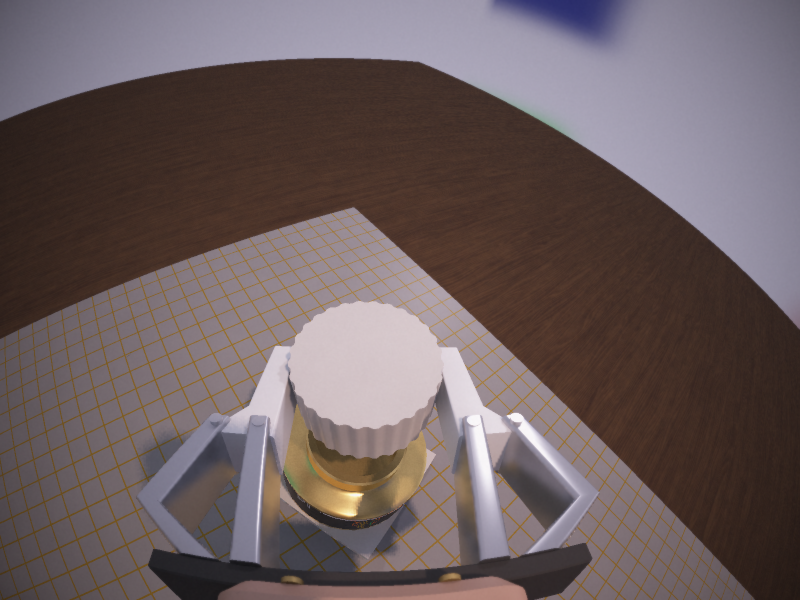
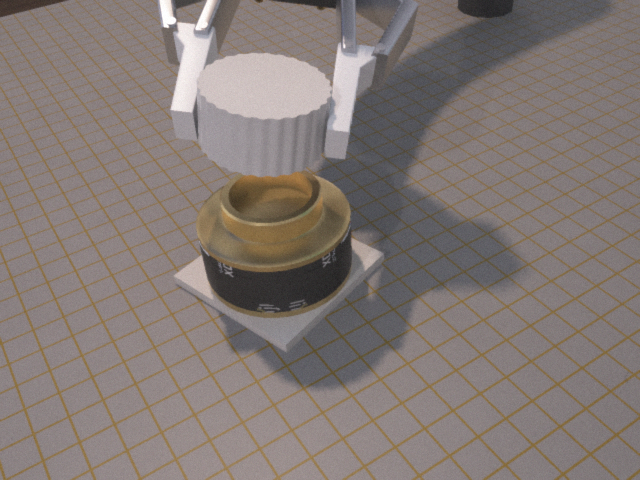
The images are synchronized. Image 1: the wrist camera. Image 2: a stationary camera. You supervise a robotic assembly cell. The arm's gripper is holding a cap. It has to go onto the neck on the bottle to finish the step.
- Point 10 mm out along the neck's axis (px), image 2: (268, 175)
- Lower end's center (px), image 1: (365, 395)
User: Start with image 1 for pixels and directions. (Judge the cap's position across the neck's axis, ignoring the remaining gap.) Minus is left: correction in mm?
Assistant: 2 mm
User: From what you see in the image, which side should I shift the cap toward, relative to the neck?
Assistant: The right
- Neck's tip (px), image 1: (357, 436)
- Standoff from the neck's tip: 34 mm
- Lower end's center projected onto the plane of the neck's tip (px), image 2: (270, 197)
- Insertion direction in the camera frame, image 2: [0.05, 0.76, 0.65]
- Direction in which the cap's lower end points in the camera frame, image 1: [-0.09, 0.69, 0.72]
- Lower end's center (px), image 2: (262, 139)
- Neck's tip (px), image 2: (270, 192)
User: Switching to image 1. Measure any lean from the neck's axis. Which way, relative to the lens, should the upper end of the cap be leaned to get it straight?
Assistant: Away from the lens
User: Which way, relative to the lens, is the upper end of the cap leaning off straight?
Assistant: Toward the lens
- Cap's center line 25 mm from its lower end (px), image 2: (264, 91)
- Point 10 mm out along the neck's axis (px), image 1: (360, 428)
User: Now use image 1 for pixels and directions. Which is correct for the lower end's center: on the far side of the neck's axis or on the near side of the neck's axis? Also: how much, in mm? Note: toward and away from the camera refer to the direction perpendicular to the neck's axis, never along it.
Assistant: Far side, 5 mm
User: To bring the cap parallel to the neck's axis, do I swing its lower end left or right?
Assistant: Left
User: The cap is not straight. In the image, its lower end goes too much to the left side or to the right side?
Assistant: right
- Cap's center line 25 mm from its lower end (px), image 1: (365, 363)
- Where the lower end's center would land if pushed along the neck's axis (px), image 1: (356, 427)
